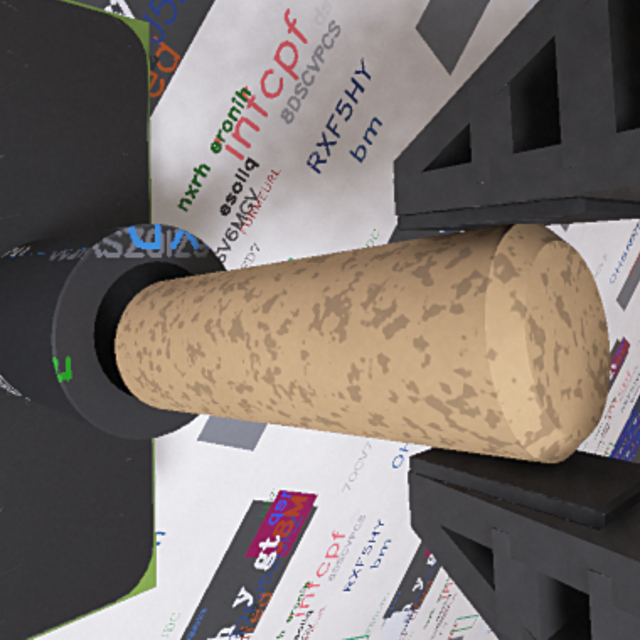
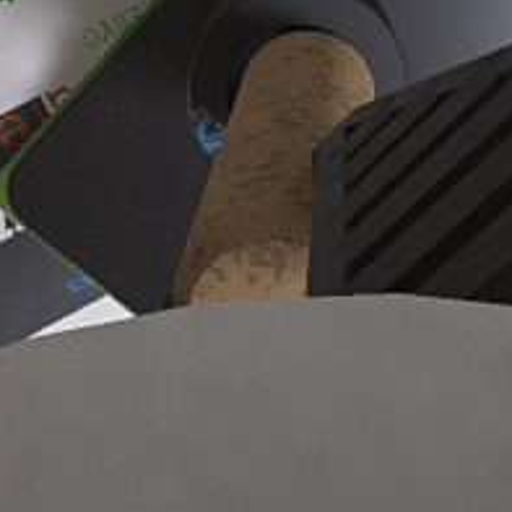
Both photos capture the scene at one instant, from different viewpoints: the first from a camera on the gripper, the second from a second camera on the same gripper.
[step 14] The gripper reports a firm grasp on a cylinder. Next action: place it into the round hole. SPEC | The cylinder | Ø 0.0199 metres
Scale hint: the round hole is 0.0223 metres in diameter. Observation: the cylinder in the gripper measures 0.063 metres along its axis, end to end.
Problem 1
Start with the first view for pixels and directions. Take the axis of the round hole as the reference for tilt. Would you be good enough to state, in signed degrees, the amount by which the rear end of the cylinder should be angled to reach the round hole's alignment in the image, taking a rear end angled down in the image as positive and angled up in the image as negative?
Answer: +5°
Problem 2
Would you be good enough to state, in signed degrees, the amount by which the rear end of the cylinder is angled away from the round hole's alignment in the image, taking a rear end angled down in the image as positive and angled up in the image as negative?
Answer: -5°
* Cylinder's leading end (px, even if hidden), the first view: (167, 343)
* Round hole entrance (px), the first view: (158, 329)
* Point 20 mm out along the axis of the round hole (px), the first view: (233, 338)
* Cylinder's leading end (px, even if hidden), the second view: (307, 91)
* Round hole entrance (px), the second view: (298, 95)
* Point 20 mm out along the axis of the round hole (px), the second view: (299, 136)
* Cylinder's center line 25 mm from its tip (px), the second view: (299, 156)
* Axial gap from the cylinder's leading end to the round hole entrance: 2.8 mm
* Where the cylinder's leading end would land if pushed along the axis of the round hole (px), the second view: (307, 86)
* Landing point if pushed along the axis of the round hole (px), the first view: (158, 342)
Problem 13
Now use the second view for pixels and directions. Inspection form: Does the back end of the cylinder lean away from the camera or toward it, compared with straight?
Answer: The back end leans 3° away from the camera.
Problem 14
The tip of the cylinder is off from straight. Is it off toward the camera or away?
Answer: toward
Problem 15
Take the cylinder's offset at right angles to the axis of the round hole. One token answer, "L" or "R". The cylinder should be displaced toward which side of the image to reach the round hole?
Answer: L
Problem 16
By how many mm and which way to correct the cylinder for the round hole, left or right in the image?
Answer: 1.5 mm left
